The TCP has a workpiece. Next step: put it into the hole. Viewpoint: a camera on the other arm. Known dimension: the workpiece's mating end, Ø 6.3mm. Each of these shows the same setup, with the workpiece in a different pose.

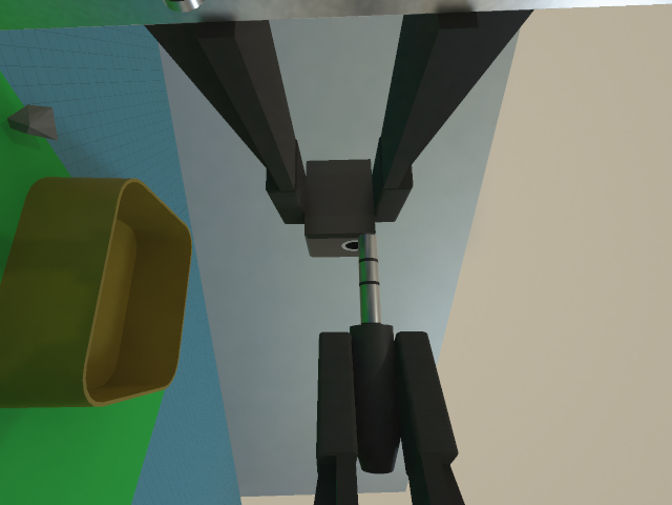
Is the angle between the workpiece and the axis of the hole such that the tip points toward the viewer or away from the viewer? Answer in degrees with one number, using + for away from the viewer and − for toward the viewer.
-3
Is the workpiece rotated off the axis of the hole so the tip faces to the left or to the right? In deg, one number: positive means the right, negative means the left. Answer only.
1
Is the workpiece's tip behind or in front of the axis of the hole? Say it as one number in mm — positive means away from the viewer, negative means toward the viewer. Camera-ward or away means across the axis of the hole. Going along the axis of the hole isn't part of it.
-9
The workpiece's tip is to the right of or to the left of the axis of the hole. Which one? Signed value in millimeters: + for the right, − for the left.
5
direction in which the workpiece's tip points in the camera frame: [0.00, -0.94, 0.35]

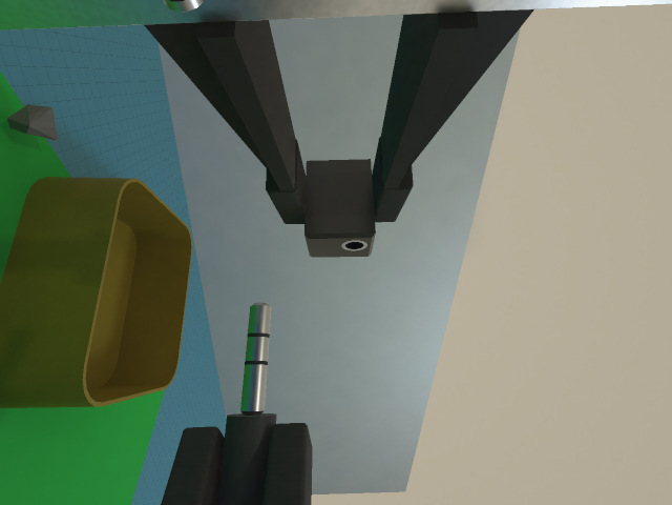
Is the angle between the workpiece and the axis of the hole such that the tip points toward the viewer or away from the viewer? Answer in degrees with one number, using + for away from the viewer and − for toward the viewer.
0
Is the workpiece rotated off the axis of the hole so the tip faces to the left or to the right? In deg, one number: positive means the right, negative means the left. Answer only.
0
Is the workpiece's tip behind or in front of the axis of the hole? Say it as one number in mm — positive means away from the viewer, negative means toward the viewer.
-8
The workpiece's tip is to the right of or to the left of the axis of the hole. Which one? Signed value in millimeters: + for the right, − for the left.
-31
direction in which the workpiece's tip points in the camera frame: [-0.01, -0.92, 0.40]

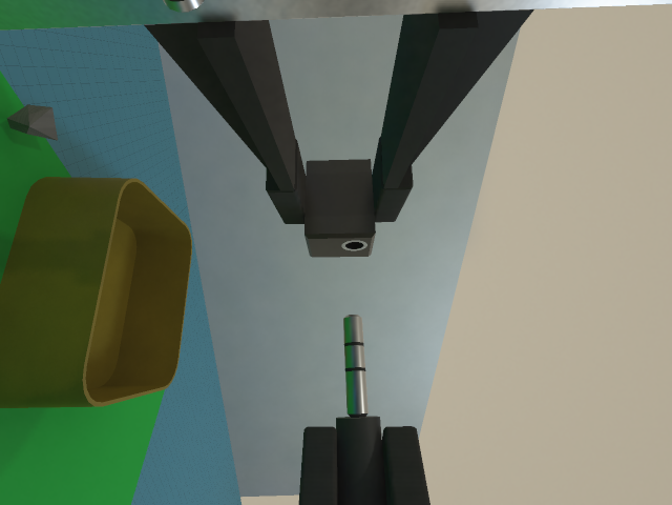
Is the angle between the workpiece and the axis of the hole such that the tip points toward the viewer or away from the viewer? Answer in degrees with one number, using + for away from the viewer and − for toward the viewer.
2
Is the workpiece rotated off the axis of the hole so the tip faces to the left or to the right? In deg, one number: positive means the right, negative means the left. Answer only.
-1
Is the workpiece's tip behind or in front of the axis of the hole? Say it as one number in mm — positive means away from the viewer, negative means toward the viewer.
1
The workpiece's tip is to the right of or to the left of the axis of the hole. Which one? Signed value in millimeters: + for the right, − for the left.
-2
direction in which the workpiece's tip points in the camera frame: [-0.02, -0.90, 0.44]

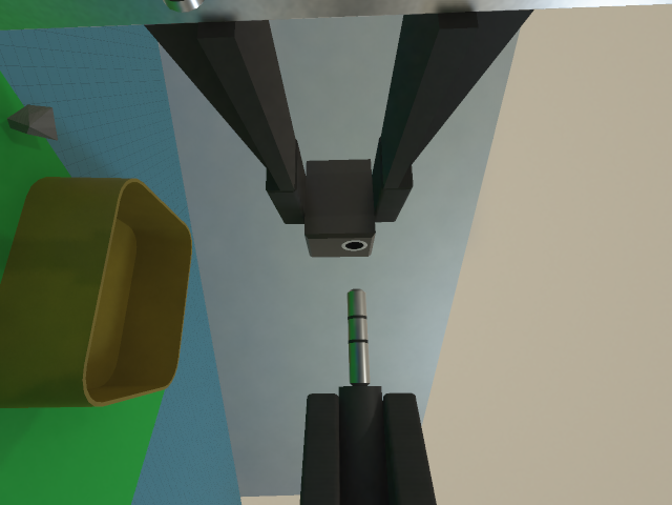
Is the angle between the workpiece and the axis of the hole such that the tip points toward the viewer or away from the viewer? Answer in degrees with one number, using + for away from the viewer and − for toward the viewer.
0
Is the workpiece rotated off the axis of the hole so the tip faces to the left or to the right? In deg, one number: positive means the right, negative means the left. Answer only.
0
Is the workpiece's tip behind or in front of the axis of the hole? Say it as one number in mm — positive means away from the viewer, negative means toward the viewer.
0
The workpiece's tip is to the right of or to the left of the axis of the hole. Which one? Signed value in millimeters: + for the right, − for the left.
0
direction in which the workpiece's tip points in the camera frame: [-0.01, -0.92, 0.40]

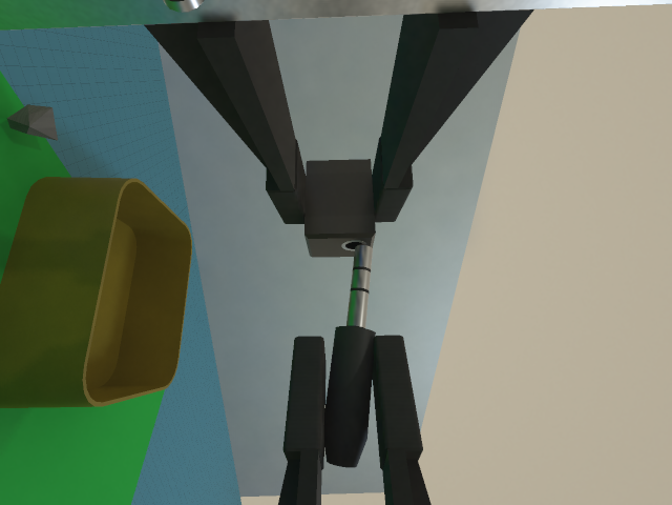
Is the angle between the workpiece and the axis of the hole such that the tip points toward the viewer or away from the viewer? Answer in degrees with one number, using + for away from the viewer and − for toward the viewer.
1
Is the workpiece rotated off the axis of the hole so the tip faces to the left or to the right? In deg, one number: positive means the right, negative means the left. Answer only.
8
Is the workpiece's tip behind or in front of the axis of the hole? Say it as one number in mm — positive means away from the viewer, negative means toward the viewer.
0
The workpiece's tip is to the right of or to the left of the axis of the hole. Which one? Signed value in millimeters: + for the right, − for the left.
3
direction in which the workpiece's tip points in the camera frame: [0.13, -0.91, 0.40]
